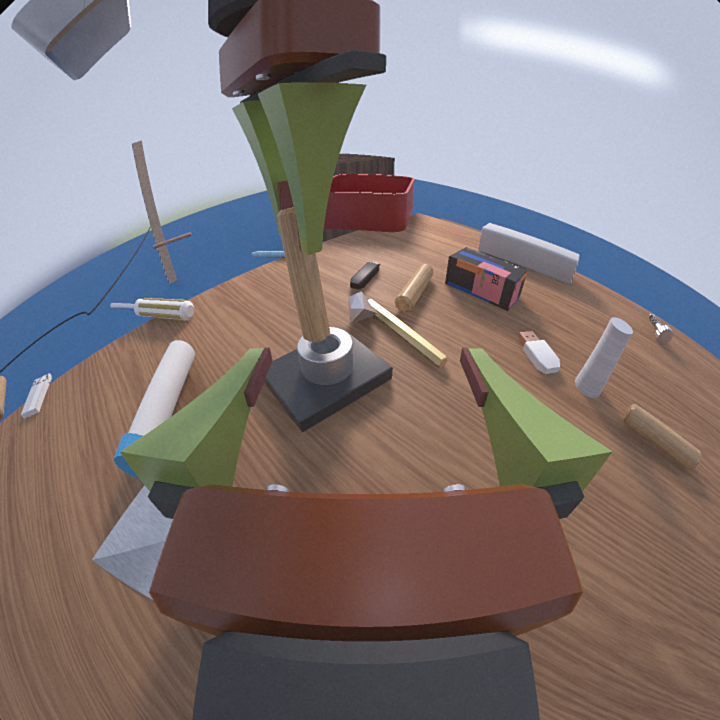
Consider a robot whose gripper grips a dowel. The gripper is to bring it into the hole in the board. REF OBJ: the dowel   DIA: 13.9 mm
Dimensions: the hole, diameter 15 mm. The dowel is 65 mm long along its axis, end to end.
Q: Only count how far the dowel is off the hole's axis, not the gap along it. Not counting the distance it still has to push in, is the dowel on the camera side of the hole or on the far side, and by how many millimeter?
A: On the camera side, 1.3 mm.
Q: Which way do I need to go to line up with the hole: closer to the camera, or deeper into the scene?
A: Deeper into the scene.
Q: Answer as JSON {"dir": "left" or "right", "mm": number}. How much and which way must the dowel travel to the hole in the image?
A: {"dir": "right", "mm": 3.2}
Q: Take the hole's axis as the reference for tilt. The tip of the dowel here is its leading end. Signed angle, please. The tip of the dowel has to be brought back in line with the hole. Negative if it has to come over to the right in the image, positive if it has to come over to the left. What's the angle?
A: 4.6°
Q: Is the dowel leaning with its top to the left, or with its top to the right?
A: Top to the left
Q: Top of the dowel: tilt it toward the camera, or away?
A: Toward
